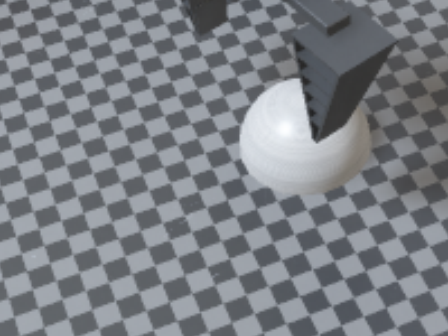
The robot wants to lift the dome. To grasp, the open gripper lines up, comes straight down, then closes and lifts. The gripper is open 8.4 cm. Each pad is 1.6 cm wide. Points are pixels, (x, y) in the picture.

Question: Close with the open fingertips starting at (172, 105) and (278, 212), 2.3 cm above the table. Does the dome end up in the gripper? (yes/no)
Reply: no
